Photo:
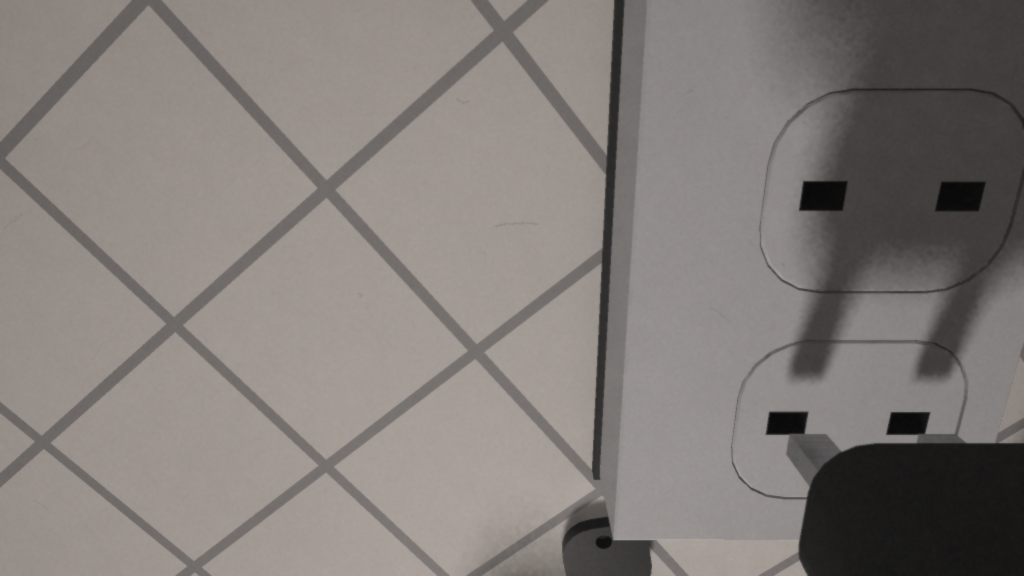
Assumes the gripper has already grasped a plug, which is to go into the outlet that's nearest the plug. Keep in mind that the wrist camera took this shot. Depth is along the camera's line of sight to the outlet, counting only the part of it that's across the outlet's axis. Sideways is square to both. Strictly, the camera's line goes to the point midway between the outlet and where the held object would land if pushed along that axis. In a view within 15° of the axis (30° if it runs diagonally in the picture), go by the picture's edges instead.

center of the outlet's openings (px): (847, 423)
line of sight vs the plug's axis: 42 degrees
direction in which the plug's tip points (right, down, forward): [0.00, -0.32, 0.95]
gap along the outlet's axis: 6.7 mm
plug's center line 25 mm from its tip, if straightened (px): (967, 545)
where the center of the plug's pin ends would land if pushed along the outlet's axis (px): (849, 422)

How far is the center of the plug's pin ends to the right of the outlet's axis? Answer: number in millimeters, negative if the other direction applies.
0.4

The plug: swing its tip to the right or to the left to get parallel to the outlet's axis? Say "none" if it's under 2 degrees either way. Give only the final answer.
none
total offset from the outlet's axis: 0.4 mm
